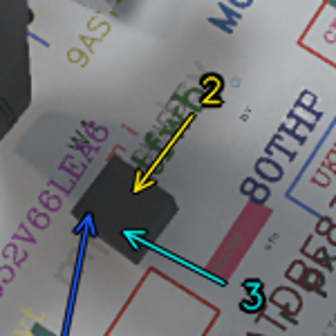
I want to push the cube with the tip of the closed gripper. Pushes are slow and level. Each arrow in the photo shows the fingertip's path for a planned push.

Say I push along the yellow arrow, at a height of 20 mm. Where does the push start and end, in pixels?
From [192, 115] to [135, 190]

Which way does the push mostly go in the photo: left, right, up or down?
down

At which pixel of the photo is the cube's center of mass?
[125, 210]

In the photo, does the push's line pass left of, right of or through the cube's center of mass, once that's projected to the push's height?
Through it

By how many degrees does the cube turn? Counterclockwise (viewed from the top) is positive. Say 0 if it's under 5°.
0
